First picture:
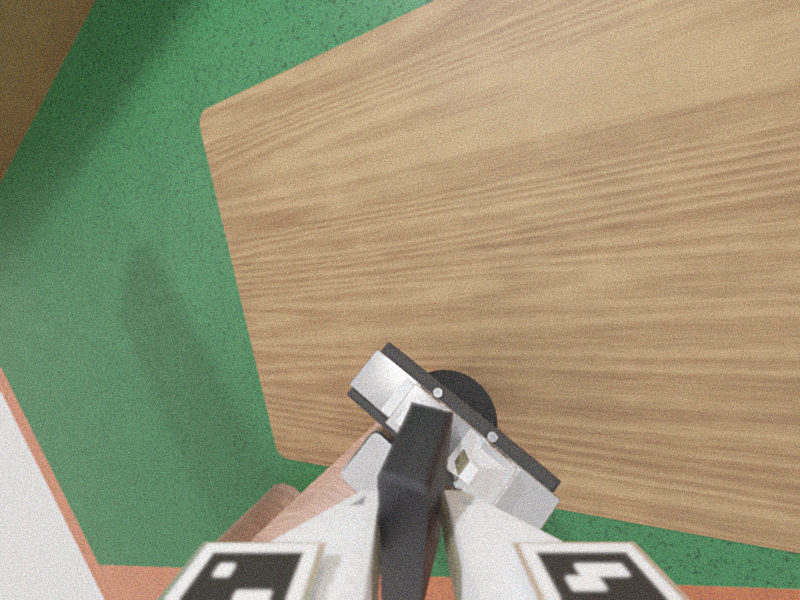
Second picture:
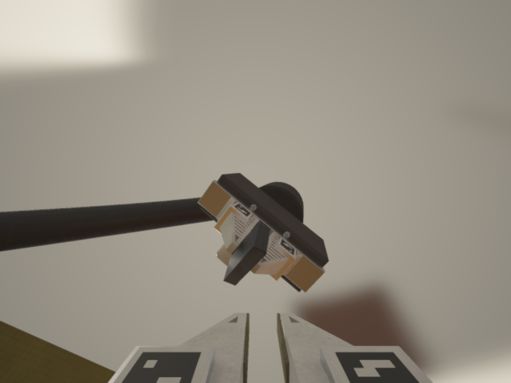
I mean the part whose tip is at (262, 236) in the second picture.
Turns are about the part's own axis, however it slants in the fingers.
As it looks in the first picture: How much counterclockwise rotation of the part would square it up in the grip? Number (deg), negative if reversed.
20

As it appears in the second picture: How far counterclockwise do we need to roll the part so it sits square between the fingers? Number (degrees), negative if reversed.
-20

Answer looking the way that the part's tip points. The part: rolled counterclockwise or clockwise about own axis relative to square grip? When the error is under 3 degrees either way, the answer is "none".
Clockwise

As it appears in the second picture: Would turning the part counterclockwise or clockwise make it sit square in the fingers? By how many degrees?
20 degrees clockwise
